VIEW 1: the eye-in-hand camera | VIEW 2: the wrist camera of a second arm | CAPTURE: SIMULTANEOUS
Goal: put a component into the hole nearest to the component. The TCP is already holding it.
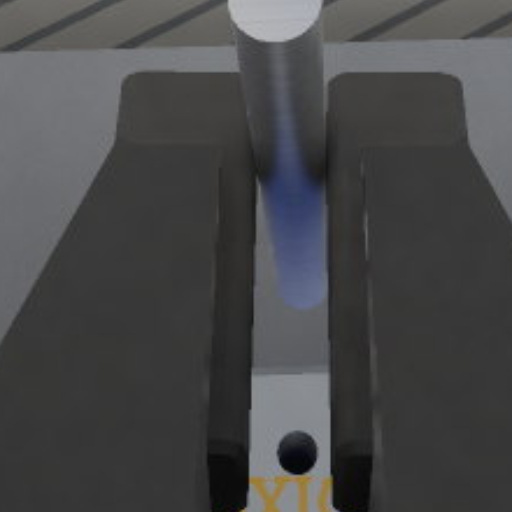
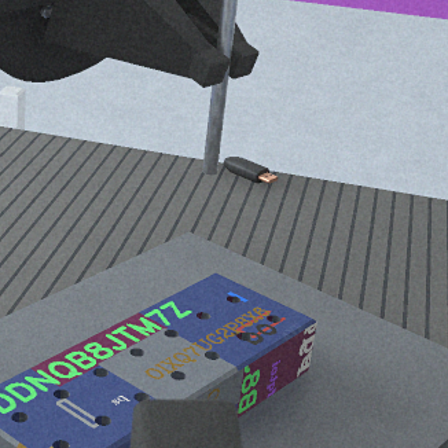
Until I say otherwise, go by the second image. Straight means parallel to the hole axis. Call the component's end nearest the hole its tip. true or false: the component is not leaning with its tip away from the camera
true
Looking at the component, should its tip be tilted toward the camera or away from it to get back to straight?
away
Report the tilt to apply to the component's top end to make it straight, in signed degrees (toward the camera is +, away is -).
+2.2°
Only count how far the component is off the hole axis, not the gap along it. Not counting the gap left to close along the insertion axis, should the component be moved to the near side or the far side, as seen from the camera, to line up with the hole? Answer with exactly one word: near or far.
far
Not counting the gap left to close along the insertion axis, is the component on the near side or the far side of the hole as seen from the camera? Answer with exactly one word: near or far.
near
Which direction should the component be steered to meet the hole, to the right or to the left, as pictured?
It should be steered to the left.
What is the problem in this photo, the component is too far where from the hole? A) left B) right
B
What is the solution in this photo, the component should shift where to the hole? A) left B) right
A
